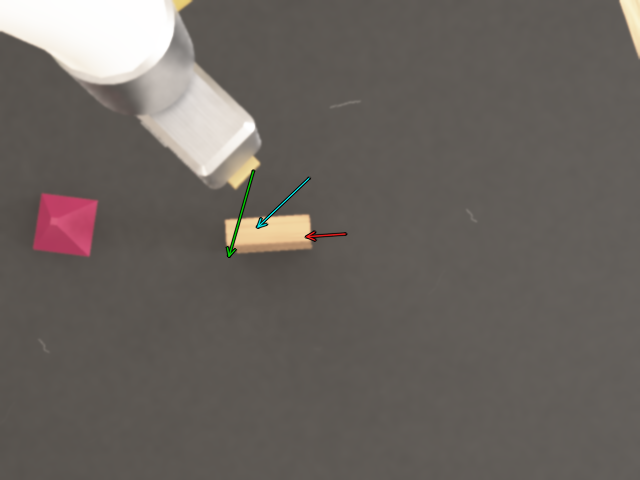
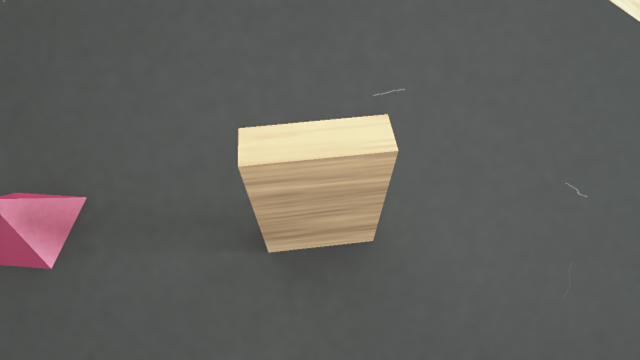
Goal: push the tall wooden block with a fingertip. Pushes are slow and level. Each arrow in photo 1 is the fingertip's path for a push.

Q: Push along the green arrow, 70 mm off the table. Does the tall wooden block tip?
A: Yes.
